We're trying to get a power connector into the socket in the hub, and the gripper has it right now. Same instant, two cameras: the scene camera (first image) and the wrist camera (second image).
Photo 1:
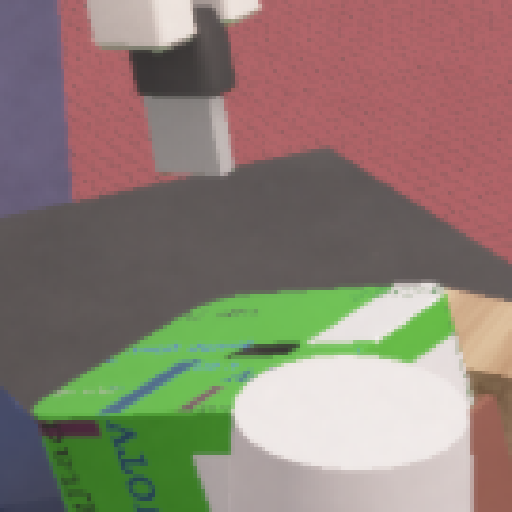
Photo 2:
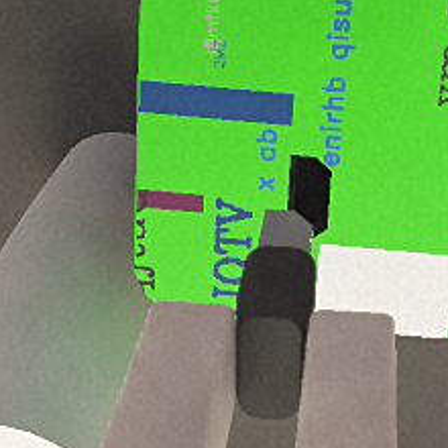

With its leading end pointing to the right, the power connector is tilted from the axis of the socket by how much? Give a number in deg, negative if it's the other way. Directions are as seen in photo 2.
-4
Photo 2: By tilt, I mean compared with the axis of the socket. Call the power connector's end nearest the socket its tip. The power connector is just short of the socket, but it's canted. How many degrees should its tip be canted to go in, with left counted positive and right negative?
-4°
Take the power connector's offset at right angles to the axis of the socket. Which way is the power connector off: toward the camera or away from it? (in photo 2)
Toward the camera, 4 mm.
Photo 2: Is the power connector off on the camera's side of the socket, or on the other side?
the camera's side
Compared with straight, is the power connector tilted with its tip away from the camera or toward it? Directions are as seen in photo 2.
It's tilted with its tip toward the camera.
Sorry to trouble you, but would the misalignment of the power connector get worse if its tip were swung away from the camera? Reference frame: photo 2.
No
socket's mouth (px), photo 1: (265, 349)
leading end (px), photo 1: (199, 169)
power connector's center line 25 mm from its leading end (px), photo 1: (180, 54)
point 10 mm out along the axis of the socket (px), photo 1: (253, 308)
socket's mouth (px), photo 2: (308, 198)
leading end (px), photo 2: (287, 255)
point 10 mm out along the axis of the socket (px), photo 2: (304, 214)
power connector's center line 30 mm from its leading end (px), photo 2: (272, 352)
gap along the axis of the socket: 42 mm
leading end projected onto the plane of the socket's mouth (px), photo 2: (310, 182)
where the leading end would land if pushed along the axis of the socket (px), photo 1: (254, 350)
